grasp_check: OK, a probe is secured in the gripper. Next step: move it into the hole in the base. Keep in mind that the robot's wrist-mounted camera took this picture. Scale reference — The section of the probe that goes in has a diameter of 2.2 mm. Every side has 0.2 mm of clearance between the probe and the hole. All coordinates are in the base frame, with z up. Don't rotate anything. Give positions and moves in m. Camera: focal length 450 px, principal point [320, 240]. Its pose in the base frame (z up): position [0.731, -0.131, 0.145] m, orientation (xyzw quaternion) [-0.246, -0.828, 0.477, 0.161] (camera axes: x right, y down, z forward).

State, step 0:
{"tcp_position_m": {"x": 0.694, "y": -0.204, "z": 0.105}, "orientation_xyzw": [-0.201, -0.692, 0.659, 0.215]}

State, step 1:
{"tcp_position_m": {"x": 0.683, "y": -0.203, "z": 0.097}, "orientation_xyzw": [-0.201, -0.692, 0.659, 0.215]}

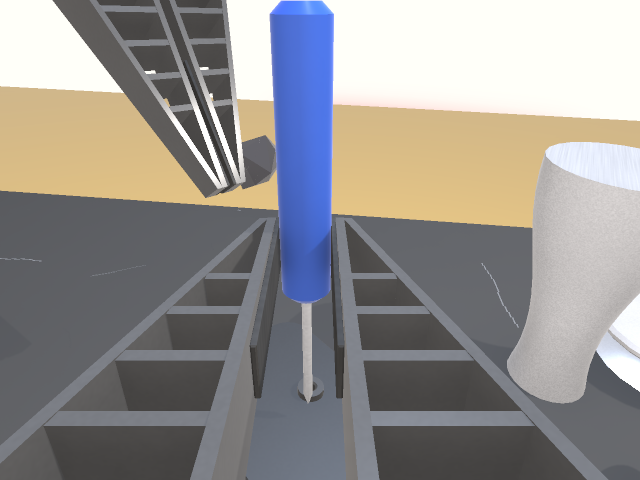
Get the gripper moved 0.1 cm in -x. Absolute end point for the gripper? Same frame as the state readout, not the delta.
{"x": 0.682, "y": -0.203, "z": 0.097}

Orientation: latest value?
[-0.201, -0.692, 0.659, 0.215]

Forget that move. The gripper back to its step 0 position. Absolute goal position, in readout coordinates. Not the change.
{"x": 0.694, "y": -0.204, "z": 0.105}
